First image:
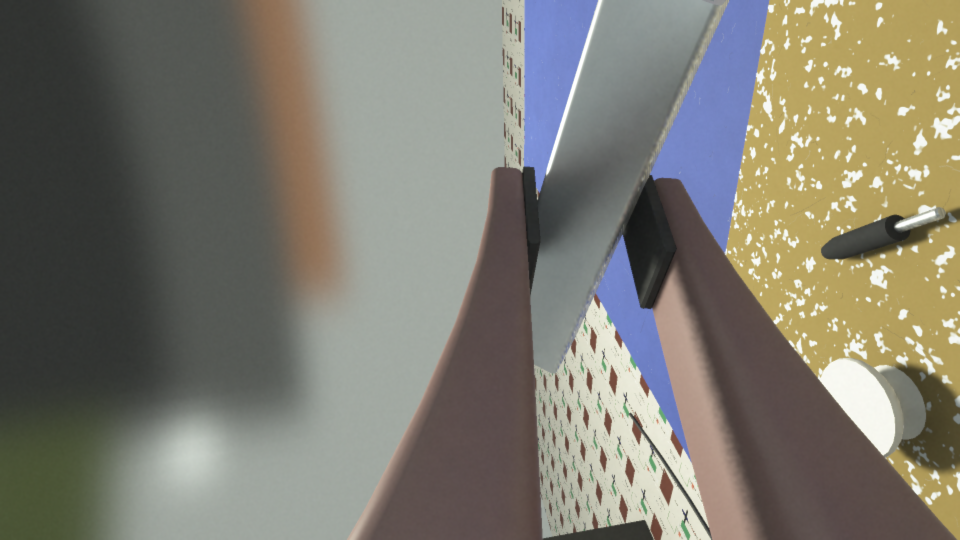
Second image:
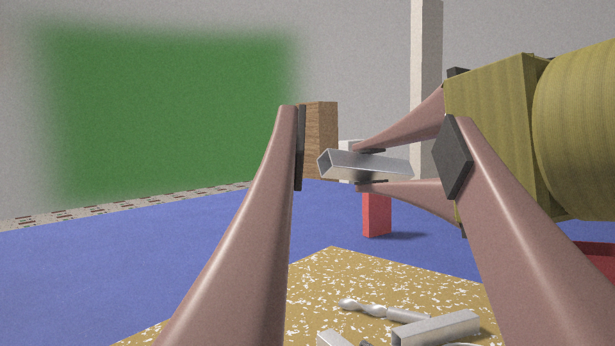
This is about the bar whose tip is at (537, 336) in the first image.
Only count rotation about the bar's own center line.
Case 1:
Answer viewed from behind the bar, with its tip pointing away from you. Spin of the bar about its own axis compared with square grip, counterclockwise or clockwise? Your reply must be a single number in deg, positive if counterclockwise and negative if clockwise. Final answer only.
-26

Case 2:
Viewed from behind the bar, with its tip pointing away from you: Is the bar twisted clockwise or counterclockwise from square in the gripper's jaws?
Clockwise
